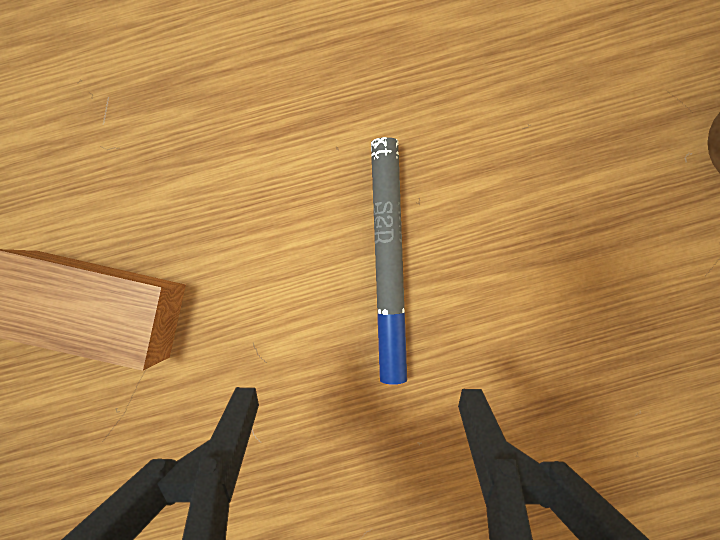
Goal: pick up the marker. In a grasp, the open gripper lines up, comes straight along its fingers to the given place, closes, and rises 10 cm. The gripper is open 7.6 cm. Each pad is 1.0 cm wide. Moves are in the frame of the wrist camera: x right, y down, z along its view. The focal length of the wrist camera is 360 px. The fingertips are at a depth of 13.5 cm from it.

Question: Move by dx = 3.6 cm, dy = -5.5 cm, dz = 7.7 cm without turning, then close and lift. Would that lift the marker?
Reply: Yes

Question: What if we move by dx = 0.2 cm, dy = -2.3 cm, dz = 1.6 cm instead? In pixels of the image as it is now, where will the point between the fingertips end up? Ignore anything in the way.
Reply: (363, 330)

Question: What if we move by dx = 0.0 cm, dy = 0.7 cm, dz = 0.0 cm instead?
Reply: (359, 415)

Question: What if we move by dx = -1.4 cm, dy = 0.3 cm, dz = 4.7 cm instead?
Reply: (330, 371)

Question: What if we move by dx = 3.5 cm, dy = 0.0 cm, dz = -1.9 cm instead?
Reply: (468, 418)
